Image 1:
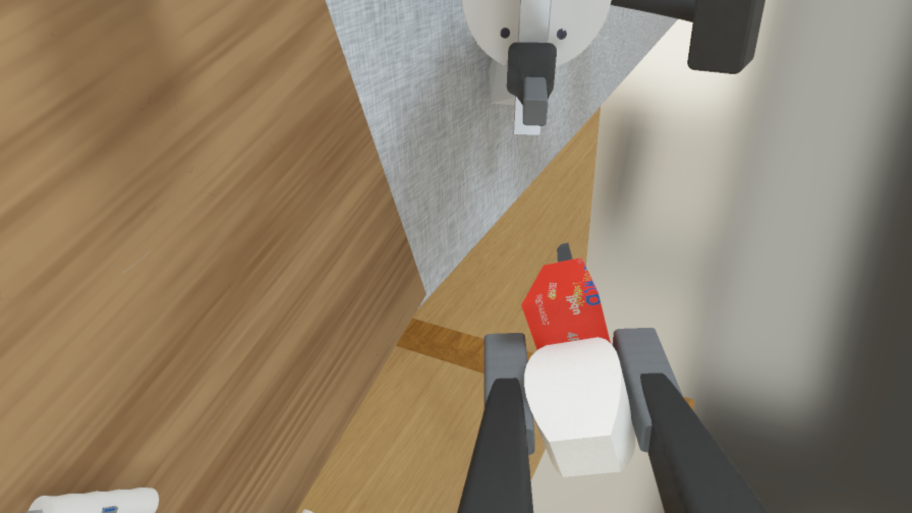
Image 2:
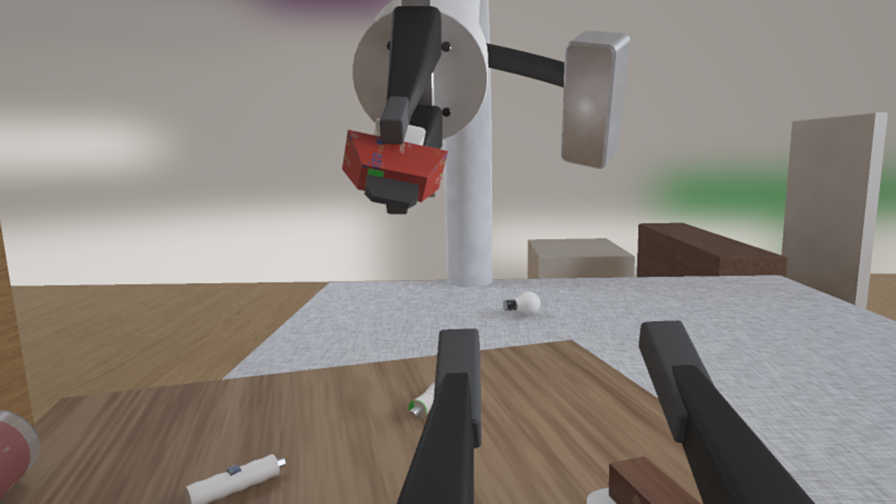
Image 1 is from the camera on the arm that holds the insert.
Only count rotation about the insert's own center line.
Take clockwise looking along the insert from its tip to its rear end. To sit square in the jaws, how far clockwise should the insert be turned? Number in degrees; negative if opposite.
-14
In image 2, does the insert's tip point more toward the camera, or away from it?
toward
